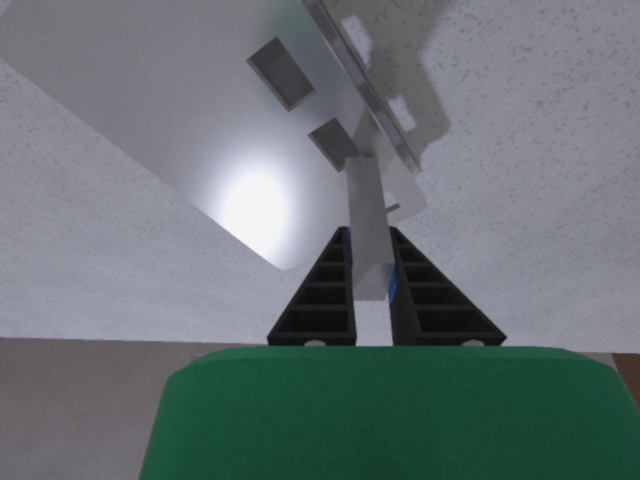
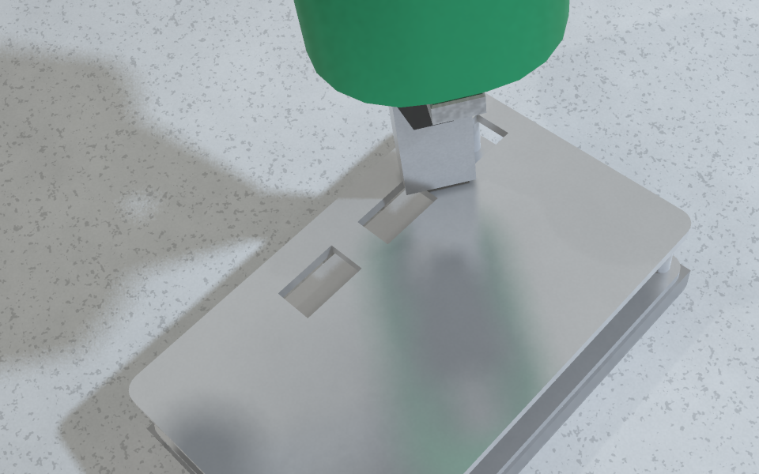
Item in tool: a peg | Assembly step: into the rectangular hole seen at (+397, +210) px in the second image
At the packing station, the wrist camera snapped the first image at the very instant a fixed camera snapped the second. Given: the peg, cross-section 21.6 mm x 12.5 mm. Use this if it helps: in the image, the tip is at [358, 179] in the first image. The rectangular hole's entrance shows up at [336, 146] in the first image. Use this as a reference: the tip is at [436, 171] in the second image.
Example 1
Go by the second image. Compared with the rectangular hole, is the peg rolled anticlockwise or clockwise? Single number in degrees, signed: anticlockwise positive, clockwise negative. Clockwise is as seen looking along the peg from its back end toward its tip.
-35
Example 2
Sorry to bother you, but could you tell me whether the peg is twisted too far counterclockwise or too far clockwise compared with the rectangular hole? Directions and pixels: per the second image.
Clockwise
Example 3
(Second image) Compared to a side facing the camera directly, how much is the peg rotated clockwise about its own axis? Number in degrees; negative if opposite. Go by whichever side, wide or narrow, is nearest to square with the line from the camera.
-8
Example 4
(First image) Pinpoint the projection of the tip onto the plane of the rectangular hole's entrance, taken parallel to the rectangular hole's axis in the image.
[358, 176]
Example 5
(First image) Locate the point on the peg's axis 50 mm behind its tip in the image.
[369, 280]
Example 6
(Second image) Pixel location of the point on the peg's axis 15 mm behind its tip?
[433, 139]
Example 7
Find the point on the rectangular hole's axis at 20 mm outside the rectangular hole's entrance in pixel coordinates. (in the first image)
[338, 181]
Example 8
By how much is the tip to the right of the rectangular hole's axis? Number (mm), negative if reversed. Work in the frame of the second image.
13.3
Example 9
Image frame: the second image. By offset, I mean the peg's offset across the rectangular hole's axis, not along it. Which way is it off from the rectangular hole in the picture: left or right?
Right
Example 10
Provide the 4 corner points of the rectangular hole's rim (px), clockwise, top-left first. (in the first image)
[306, 134], [335, 117], [365, 158], [338, 172]
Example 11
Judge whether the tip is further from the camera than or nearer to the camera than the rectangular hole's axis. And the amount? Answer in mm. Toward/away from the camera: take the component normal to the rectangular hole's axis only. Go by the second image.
further, 10.9 mm
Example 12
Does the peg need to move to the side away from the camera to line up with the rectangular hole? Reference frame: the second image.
No
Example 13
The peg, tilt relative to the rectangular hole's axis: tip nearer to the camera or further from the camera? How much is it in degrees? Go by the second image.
0°
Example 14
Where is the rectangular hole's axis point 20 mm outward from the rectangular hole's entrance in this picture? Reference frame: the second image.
[390, 168]
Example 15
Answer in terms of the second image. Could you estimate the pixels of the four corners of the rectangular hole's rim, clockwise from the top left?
[357, 221], [407, 177], [437, 198], [387, 244]
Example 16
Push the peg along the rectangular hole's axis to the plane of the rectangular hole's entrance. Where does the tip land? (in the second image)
[437, 175]
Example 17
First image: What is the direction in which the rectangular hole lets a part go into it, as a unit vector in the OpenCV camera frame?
[0.00, -0.76, 0.65]
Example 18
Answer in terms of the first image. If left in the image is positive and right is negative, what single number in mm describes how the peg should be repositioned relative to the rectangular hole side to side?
+7.7 mm
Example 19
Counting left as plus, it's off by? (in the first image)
-7.7 mm
